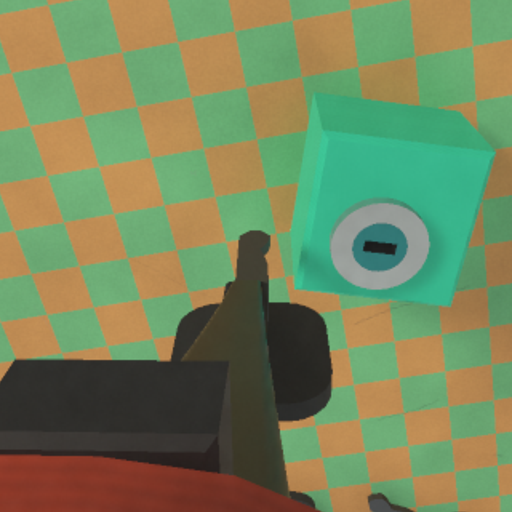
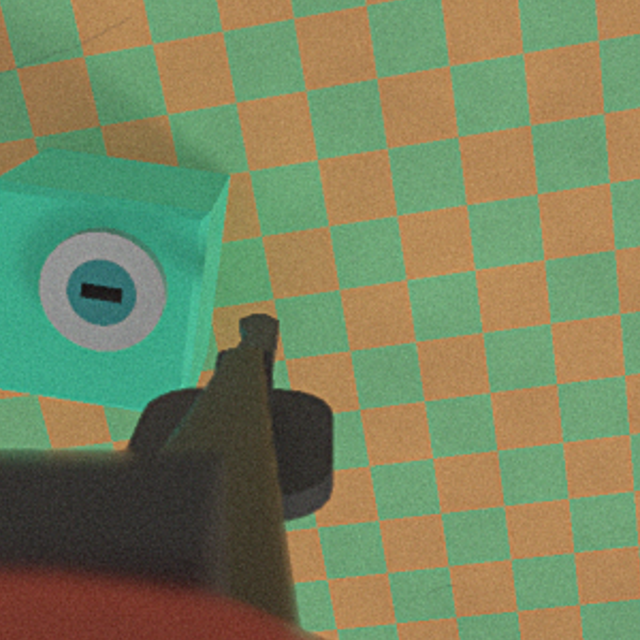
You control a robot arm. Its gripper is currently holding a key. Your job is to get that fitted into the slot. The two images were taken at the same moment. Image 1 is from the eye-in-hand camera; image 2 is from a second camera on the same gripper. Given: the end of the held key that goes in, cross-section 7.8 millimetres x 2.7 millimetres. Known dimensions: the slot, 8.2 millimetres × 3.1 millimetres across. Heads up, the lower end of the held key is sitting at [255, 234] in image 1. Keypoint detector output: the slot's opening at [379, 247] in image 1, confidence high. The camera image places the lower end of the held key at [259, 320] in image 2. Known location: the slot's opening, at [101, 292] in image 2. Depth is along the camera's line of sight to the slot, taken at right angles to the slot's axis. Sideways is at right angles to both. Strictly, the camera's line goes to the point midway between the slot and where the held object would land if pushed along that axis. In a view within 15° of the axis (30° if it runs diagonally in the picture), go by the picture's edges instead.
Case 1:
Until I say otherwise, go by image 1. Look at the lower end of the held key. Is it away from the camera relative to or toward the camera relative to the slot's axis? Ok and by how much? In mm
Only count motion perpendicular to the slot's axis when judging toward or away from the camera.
Toward, 9.0 mm
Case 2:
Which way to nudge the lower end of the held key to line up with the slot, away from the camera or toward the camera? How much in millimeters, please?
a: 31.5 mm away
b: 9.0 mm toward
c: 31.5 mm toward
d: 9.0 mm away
d
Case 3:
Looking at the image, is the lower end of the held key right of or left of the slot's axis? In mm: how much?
Left, 29.7 mm
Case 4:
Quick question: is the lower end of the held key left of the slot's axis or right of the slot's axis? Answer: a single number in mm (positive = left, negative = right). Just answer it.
+29.7
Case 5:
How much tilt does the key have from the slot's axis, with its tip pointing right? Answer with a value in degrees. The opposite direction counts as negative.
0
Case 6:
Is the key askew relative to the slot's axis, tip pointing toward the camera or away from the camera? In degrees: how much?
0°
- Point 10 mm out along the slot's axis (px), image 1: [386, 269]
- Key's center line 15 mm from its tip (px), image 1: [254, 267]
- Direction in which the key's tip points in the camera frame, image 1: [-0.01, -0.40, 0.92]
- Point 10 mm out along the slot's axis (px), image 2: [86, 312]
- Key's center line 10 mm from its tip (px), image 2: [255, 341]
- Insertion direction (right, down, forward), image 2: [0.06, -0.27, 0.96]
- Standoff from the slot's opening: 1.1 mm
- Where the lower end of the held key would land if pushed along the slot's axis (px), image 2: [260, 318]
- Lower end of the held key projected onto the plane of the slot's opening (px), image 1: [255, 232]
